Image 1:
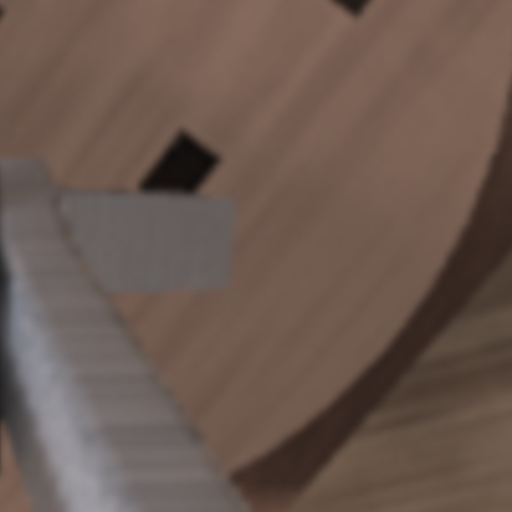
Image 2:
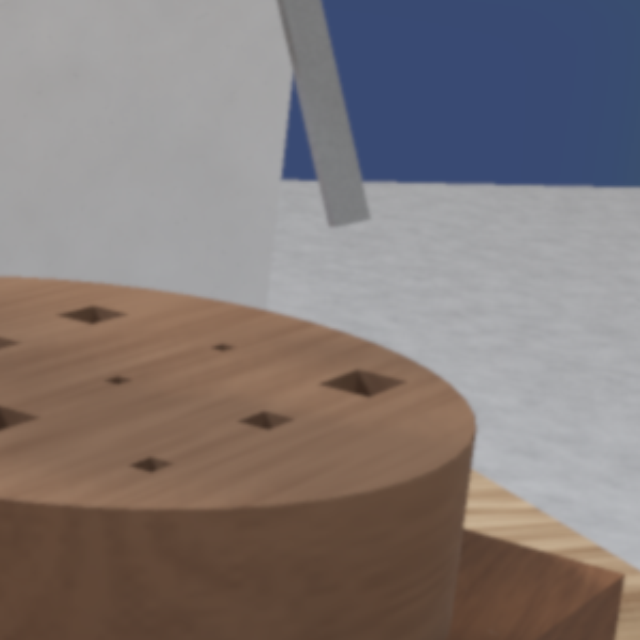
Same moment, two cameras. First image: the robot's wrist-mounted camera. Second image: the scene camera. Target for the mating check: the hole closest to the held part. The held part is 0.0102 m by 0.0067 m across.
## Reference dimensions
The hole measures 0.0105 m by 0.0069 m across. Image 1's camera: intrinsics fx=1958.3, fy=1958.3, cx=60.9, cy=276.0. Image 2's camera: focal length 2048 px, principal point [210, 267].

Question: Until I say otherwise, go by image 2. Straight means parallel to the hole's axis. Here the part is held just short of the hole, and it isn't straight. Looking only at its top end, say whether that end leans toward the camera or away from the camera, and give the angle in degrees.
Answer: Away from the camera, 9°
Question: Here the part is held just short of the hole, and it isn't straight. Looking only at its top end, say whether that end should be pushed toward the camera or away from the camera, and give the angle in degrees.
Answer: Toward the camera, 9°
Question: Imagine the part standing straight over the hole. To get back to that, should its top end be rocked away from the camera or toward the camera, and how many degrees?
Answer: Toward the camera, 9 degrees.
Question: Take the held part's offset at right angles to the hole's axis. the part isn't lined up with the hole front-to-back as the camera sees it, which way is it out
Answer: back, away from the camera
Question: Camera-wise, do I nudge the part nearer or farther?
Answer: nearer
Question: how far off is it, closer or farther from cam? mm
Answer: farther, 2.2 mm
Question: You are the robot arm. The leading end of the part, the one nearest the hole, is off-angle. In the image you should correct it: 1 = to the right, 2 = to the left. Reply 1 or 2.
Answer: 2
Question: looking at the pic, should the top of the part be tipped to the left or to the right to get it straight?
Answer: right
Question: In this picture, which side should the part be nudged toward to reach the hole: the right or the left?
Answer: It should be nudged toward the left.
